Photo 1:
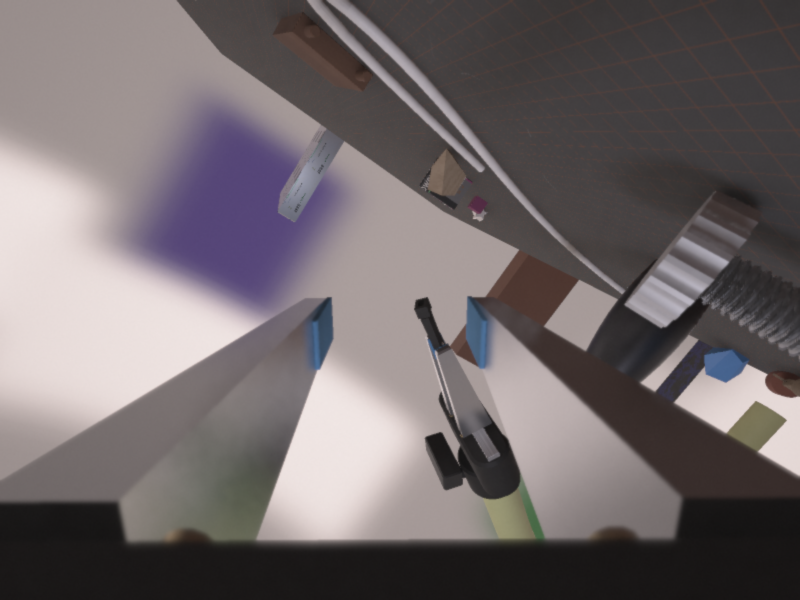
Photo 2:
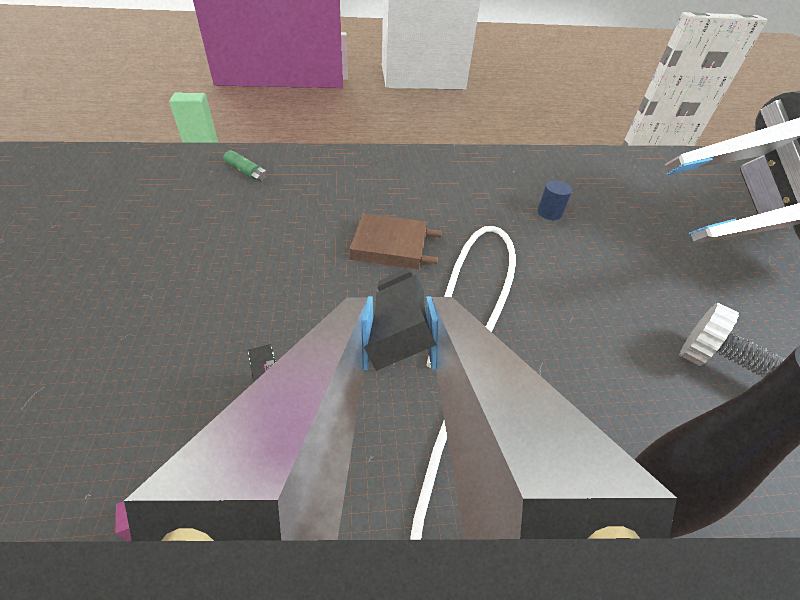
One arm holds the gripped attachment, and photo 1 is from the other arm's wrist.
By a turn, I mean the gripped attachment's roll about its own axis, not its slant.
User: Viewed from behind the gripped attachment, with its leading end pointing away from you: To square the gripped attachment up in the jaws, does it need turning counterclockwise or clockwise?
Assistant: Clockwise

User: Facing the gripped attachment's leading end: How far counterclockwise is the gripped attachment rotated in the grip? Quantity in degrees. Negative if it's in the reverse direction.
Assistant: -24.5

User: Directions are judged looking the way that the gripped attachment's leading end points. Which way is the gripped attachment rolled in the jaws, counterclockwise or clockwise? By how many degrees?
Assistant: Counterclockwise, 24.5°

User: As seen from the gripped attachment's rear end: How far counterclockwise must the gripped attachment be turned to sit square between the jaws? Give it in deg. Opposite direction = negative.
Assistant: -24.5
